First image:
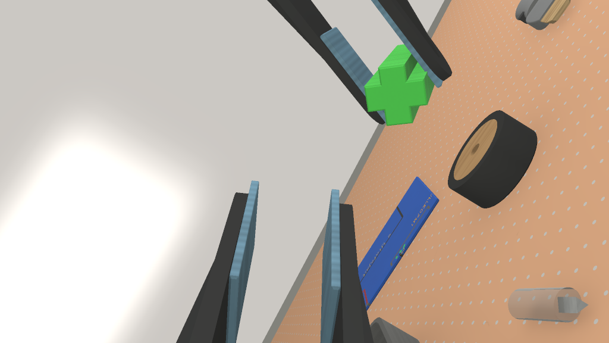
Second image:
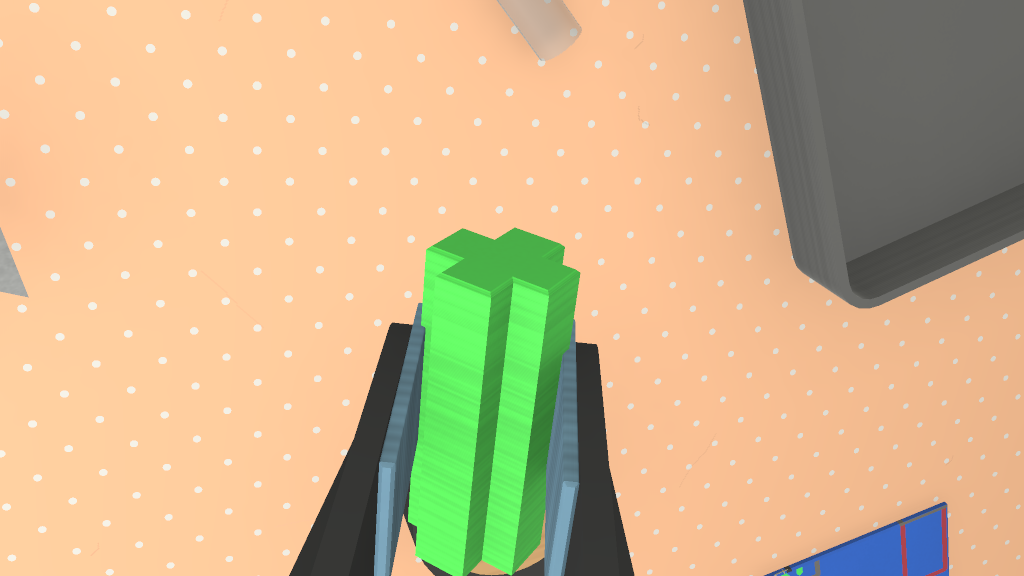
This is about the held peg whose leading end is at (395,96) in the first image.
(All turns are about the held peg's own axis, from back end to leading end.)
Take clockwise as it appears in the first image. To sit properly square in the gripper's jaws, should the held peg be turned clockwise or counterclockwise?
Counterclockwise
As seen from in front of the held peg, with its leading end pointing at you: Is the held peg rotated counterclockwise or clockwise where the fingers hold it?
Clockwise
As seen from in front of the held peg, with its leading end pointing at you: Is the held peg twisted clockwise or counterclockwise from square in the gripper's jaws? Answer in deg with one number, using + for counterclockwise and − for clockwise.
-29
